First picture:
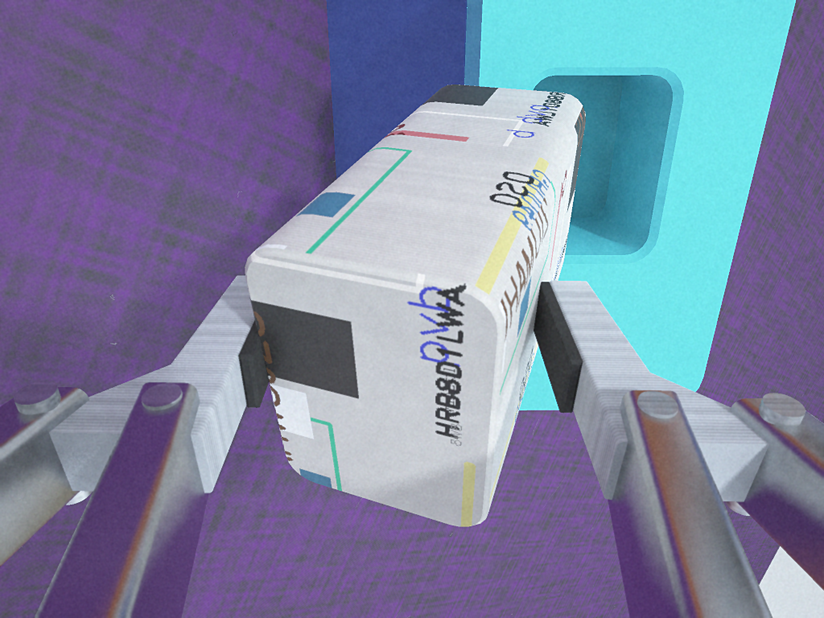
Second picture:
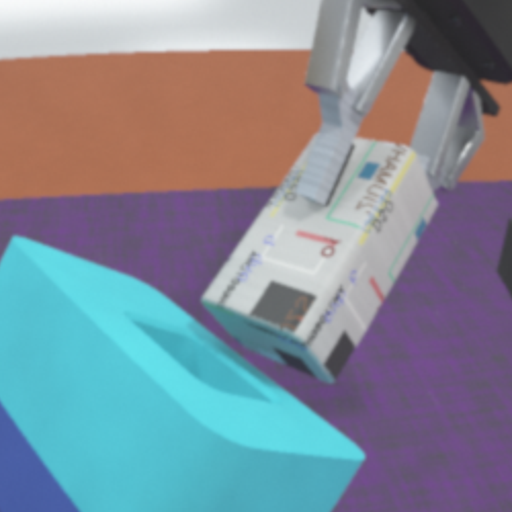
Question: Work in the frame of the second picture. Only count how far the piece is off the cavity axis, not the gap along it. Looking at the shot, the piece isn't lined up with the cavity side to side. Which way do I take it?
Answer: Left
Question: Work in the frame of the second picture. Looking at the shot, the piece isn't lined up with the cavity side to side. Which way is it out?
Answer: Right
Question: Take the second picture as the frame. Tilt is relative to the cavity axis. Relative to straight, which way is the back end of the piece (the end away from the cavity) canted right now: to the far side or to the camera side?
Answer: Far side
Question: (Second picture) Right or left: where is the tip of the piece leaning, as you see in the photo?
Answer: left
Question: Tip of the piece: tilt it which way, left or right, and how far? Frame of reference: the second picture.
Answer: 5° to the right
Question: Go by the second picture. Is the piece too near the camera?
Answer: No
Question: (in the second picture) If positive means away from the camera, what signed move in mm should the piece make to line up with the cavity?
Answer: -21.5 mm
